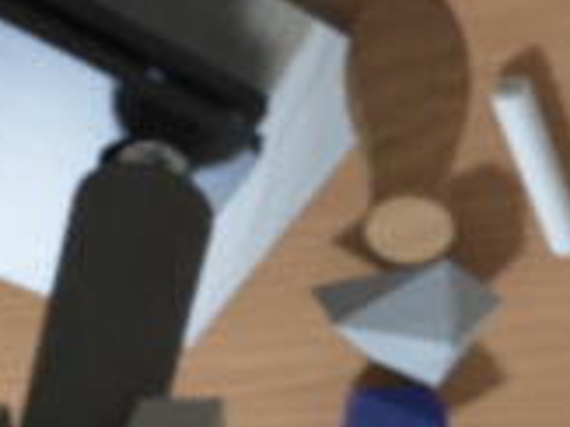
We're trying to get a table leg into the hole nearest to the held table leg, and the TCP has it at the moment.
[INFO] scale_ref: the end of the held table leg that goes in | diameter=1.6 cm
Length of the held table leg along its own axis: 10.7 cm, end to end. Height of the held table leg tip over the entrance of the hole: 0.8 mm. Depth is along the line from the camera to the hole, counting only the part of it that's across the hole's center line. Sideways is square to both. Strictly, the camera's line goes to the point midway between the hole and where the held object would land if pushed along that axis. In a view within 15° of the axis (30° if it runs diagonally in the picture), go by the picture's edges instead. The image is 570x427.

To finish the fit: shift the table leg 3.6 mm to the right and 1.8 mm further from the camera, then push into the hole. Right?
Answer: No. That move goes the wrong way. Move the table leg 3.6 mm to the left and 1.8 mm further from the camera. Then guide it straight in.

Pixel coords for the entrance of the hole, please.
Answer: (136, 169)

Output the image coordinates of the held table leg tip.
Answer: (154, 170)

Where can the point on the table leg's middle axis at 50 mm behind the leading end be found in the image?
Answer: (110, 350)

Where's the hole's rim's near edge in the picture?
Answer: (143, 139)

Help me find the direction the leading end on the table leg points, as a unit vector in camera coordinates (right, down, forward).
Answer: [-0.02, -0.72, 0.69]

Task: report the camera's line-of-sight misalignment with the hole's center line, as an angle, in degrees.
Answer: 41°

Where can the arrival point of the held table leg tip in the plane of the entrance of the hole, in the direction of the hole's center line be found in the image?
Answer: (155, 168)

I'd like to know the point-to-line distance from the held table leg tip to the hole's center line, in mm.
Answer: 4.1 mm
